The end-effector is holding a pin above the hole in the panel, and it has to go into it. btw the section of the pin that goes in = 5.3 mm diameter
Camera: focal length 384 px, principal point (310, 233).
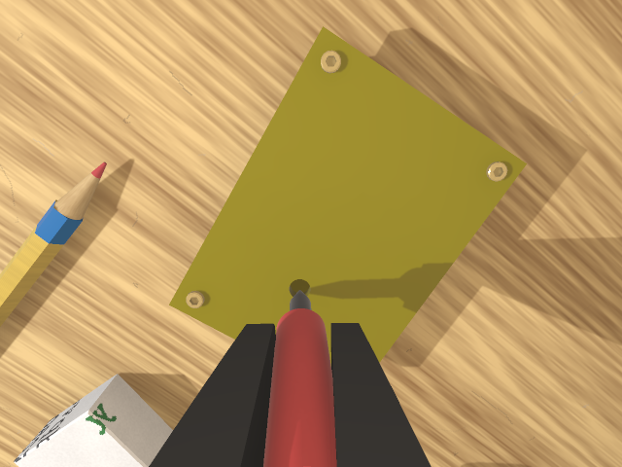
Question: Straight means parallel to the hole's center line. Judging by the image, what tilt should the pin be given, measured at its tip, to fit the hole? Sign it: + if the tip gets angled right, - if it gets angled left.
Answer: 2°
